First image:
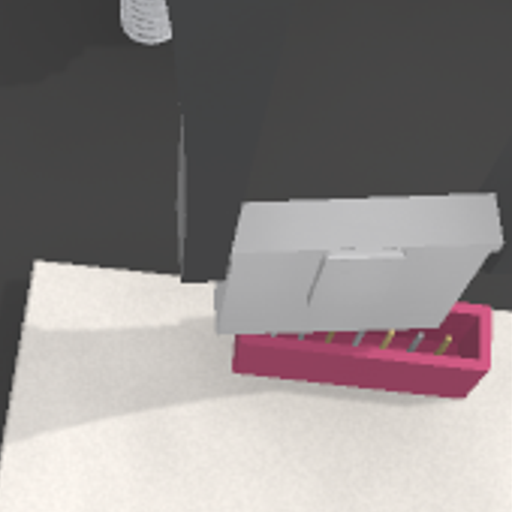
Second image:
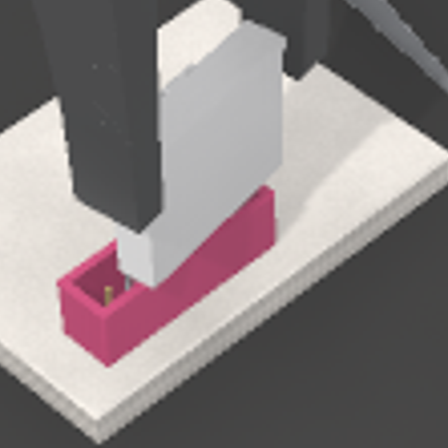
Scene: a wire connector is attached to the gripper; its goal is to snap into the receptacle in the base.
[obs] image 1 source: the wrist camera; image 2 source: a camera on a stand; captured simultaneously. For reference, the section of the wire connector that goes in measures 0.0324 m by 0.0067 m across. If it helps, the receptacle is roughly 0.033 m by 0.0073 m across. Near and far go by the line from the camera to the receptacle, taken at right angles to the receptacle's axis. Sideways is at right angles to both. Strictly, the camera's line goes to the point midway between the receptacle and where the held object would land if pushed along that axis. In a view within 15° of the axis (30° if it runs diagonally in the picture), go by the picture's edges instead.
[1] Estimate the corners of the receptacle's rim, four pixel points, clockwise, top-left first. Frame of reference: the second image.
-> (70, 281), (228, 169), (261, 193), (103, 307)

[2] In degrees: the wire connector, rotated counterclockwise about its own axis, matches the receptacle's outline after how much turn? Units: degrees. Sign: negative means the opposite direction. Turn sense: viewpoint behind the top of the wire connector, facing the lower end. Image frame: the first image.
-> -8.9

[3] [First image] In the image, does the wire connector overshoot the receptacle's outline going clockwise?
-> No.

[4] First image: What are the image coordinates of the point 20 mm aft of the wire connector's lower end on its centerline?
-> (353, 242)

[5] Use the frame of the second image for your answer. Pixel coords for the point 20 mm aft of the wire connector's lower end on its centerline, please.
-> (197, 118)

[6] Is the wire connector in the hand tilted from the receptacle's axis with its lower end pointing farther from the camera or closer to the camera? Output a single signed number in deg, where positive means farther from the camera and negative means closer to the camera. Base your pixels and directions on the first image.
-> +0.7

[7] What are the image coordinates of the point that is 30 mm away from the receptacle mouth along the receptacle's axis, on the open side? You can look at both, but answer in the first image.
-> (426, 212)

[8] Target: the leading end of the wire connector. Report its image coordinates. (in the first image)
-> (324, 312)

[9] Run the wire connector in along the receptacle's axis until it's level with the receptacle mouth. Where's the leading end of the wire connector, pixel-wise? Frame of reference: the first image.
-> (323, 313)

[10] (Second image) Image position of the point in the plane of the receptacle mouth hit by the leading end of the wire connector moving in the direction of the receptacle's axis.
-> (202, 219)

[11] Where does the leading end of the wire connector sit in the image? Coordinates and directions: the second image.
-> (202, 218)

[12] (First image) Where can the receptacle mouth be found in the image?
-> (365, 324)

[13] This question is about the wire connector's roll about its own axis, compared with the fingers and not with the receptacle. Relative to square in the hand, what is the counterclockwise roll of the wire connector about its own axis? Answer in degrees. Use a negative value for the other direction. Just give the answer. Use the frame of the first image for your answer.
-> 0.0

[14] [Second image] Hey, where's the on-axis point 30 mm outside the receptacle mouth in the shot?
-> (157, 86)

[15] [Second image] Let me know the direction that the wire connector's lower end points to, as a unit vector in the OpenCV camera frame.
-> [0.02, 0.55, 0.84]

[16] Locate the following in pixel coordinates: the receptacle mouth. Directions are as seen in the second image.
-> (167, 237)

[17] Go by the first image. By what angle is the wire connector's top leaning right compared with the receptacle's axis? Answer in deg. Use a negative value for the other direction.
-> -0.2
